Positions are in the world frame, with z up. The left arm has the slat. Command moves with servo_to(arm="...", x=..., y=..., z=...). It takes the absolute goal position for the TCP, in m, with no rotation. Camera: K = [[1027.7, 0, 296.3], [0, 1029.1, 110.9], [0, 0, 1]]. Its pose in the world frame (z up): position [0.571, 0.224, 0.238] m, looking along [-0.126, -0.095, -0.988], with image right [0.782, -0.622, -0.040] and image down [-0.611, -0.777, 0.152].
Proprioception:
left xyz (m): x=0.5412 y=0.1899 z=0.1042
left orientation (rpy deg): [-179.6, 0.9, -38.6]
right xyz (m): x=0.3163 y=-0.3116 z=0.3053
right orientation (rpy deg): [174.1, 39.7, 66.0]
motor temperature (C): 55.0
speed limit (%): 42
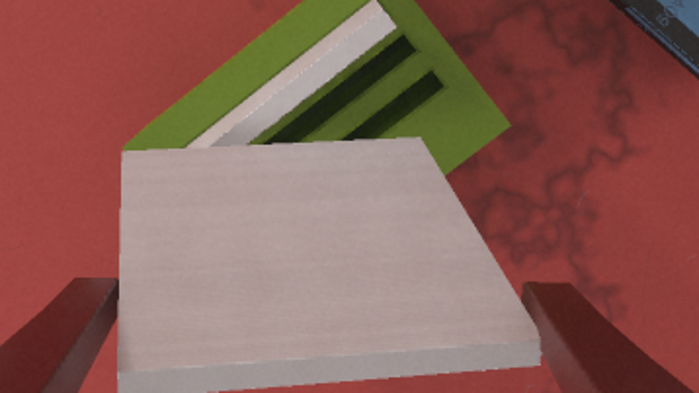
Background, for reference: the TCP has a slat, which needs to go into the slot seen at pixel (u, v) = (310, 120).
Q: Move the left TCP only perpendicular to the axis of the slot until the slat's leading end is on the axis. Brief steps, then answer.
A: Now at x=0.5412 y=0.1899 z=0.1042
Move by x=0.0042 y=-0.0034 z=0.0000
x: 0.5412 + 0.0042 = 0.5454
y: 0.1899 - 0.0034 = 0.1865
z: 0.1042 + 0.0000 = 0.1042
Answer: servo_to(arm="left", x=0.5454, y=0.1865, z=0.1042)
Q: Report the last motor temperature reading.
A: 55.0 C
